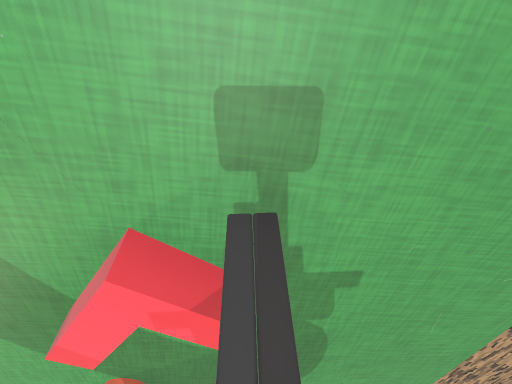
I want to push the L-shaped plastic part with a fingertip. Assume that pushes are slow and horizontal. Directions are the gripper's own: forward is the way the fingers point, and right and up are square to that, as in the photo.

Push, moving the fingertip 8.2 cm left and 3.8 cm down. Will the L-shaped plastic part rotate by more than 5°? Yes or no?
Yes
